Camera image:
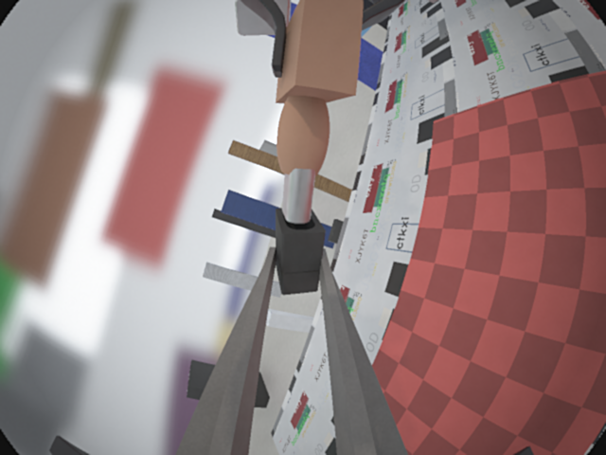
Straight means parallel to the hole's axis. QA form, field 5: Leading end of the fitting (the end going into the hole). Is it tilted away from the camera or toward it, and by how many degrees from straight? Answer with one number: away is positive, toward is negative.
-3°

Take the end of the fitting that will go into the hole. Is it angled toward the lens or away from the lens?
Toward the lens

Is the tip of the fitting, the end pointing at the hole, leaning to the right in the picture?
No

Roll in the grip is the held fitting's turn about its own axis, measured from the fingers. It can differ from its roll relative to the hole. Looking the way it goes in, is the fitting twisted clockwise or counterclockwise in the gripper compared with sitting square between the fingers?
It's twisted counterclockwise in the gripper.

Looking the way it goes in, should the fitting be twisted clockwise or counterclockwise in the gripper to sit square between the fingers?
It should be twisted clockwise in the gripper.

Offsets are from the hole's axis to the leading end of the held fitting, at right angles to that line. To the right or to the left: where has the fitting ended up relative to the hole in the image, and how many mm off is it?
To the left, 1.4 mm

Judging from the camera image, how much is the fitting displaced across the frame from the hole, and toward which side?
1.4 mm toward the left

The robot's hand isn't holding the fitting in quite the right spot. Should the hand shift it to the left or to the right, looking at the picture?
It should shift it to the right.

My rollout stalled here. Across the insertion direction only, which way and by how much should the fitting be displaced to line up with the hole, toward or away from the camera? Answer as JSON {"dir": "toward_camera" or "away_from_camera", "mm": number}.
{"dir": "away_from_camera", "mm": 4.0}

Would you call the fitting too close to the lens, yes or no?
Yes
